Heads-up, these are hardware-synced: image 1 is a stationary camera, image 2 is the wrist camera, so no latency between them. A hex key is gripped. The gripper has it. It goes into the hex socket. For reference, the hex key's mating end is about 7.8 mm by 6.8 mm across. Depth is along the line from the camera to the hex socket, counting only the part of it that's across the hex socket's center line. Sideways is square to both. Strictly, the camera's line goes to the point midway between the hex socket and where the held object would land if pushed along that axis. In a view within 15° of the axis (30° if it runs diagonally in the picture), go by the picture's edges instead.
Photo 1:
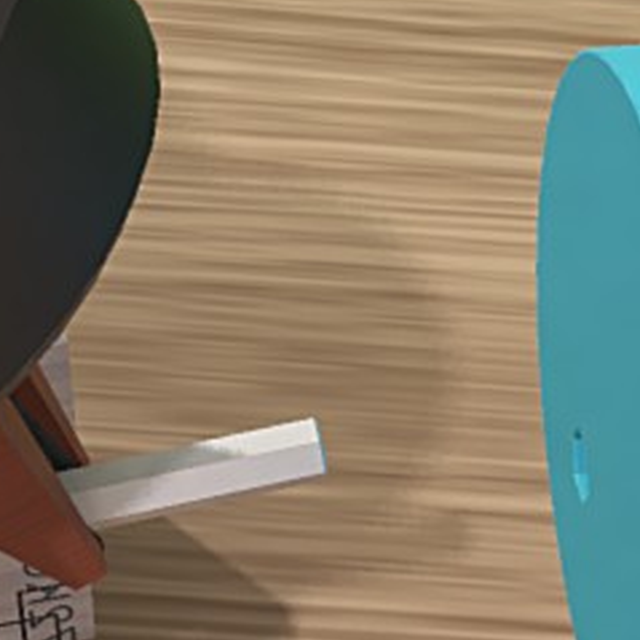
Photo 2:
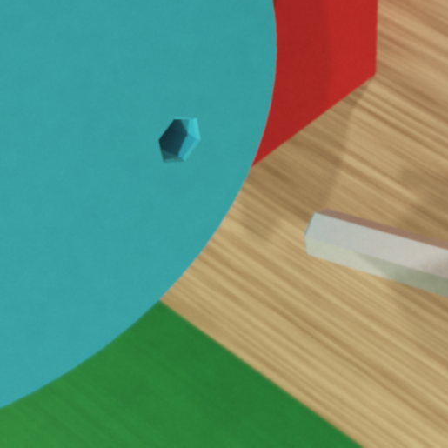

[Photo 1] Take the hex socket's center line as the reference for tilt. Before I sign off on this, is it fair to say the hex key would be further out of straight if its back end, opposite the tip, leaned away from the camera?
Yes

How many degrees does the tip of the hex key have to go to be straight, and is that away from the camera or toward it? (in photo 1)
2°, away from the camera

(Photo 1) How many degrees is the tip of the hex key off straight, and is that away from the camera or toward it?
2°, toward the camera

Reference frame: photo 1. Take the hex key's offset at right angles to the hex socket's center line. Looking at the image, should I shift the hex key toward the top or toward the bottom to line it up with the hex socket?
Shift it toward the bottom of the image.

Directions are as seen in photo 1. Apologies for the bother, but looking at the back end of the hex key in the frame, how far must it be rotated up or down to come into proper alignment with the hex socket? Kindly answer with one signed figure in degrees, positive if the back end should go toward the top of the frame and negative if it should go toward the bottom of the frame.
+6°

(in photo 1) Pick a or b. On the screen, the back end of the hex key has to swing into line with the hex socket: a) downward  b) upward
b

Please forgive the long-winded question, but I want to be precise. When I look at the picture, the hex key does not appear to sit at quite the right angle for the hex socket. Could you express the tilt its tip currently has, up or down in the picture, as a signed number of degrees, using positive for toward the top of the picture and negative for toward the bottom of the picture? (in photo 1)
+6°

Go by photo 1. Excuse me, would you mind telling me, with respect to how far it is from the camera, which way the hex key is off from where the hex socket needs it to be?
Too far from the camera
